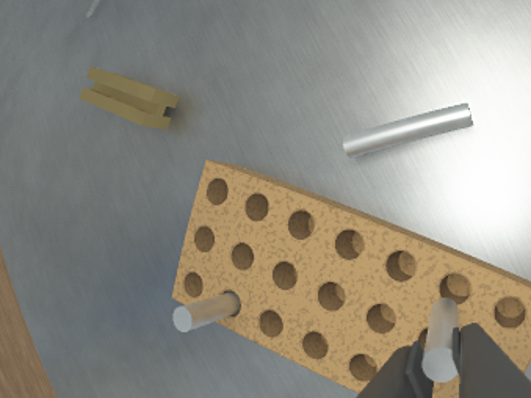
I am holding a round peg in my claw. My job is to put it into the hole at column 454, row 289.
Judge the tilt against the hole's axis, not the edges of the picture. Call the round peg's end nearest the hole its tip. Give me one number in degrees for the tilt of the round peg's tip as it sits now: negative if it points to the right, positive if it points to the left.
+7.8°

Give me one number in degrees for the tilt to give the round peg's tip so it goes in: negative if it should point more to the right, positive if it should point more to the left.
-7.8°

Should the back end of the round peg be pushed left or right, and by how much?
Left, 7.8°

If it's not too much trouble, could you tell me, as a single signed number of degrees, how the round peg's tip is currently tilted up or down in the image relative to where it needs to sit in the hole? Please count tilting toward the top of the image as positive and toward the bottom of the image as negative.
+4.4°

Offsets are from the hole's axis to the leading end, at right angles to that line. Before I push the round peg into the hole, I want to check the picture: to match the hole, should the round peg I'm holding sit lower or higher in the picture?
higher

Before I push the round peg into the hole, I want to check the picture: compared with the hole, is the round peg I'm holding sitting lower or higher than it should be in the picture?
lower

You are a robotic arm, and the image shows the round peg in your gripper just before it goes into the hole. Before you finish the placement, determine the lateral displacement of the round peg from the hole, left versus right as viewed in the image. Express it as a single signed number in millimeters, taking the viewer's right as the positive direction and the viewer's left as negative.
-4 mm

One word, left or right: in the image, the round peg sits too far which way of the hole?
left

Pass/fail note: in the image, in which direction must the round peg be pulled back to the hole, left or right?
Right
